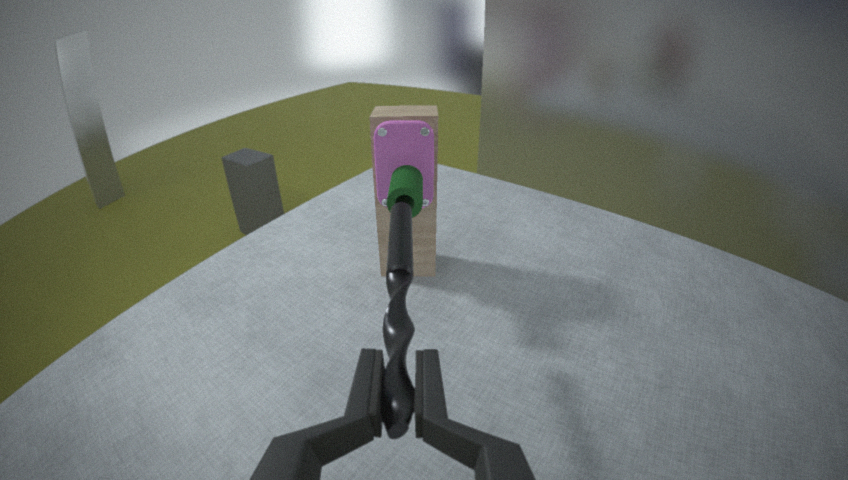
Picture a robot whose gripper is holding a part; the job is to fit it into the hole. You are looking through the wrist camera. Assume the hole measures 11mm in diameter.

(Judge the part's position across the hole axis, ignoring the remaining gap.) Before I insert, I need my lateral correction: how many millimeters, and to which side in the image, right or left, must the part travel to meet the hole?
1.3 mm, right
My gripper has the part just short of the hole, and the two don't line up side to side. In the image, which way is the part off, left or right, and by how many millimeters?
Left, 1.3 mm
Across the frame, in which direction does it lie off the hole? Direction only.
left
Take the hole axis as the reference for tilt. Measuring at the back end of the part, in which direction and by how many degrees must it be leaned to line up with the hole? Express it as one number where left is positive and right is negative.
+2°
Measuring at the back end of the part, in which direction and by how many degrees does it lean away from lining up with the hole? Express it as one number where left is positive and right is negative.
-2°
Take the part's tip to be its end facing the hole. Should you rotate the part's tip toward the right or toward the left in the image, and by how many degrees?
Toward the right, 2°
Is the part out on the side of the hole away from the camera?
No
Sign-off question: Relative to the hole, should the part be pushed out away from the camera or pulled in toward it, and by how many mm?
Out away from the camera, 3.6 mm
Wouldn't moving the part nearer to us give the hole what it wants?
No
